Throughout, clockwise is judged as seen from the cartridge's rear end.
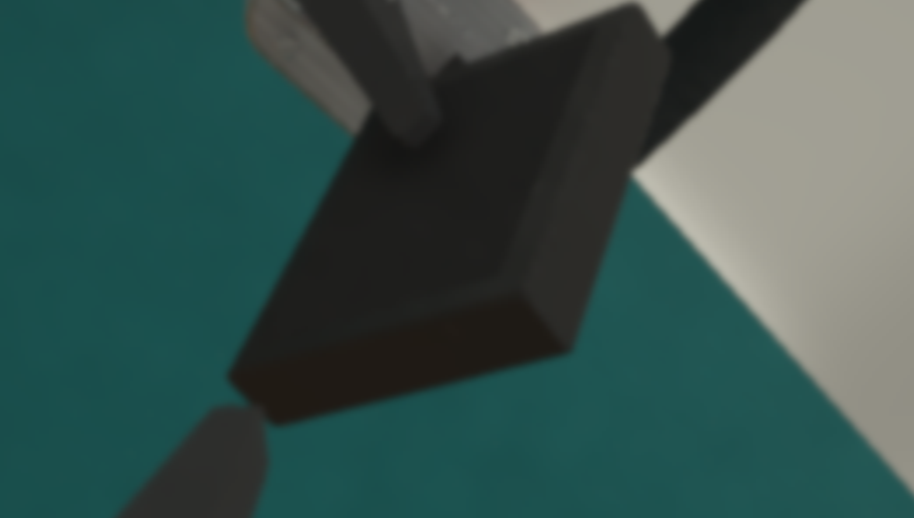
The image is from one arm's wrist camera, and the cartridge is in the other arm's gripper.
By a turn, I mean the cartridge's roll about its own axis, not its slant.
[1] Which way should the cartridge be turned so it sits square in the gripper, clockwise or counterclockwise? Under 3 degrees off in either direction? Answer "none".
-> Clockwise
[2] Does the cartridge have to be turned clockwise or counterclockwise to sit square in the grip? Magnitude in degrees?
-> 13.1 degrees clockwise
